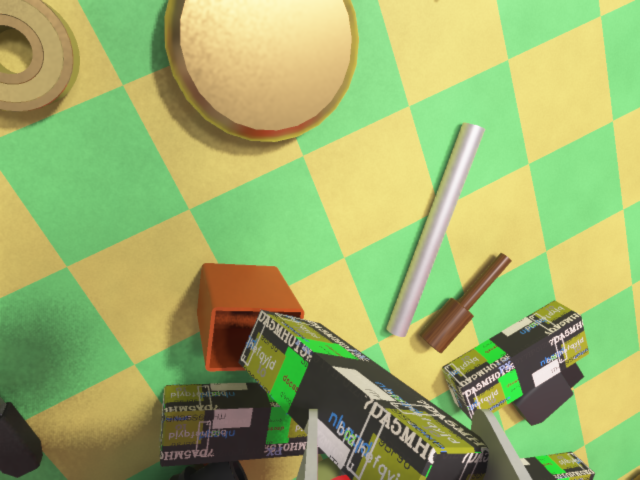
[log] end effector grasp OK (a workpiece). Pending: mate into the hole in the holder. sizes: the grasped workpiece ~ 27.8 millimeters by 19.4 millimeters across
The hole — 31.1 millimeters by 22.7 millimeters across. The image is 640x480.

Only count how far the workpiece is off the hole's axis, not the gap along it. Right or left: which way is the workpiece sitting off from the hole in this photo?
right
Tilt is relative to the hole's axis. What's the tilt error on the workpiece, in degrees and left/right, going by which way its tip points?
17° left
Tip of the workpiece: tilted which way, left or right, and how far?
17° to the left
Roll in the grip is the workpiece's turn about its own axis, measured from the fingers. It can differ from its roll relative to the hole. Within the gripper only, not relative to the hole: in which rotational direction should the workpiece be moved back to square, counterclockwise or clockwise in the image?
Counterclockwise
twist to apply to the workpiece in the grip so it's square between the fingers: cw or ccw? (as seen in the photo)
ccw
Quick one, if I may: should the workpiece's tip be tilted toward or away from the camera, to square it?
Away
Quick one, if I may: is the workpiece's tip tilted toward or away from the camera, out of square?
Toward
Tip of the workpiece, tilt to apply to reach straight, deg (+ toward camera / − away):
-7°
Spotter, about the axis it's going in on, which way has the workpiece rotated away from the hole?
Clockwise
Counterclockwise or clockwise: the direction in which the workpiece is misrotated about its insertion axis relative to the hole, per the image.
clockwise
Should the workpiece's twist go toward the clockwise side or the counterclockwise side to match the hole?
counterclockwise
